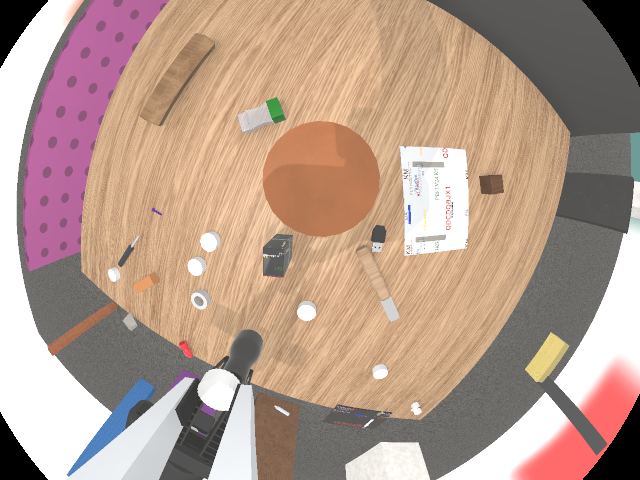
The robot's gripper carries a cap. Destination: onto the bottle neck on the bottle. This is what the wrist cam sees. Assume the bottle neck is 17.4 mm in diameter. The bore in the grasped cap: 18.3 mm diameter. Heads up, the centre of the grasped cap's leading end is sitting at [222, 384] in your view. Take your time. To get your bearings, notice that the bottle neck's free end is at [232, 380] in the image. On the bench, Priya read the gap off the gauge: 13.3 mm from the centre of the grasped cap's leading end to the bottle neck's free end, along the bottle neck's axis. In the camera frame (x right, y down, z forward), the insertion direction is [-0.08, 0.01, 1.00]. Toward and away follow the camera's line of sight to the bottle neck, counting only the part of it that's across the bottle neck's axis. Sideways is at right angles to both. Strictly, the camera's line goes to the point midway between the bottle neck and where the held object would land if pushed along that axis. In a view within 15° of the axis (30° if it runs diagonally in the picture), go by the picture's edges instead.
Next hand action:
Shift the cap 4.4 mm right and 4.0 mm farther from the camera. Then push it straight on.
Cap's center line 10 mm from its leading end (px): [218, 394]
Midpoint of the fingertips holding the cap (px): [219, 388]
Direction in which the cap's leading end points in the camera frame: [-0.10, 0.00, 0.99]
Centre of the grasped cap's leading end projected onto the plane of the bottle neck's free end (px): [227, 373]
